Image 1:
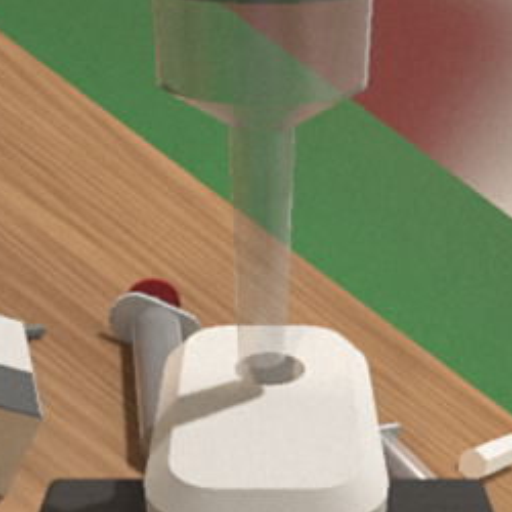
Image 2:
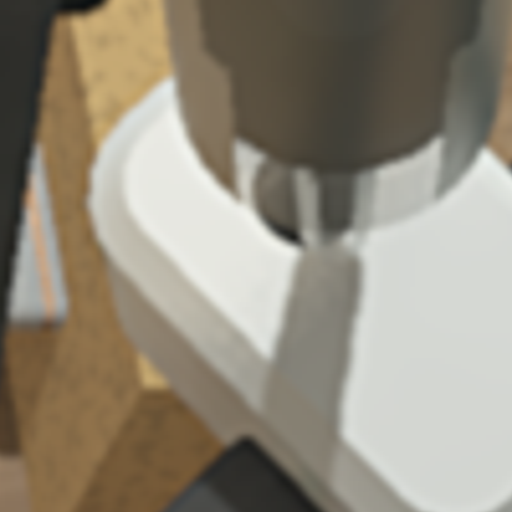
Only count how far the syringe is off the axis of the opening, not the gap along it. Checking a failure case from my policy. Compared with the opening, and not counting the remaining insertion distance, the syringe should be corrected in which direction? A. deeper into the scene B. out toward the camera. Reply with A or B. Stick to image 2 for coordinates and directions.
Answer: A
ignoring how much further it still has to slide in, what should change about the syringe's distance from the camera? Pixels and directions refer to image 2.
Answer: make it farther
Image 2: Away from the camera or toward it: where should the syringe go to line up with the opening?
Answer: Away from it
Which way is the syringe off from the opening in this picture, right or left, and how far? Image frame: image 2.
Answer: Right, 2 mm
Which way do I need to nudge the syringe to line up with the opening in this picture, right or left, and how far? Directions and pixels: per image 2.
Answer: Left, 2 mm
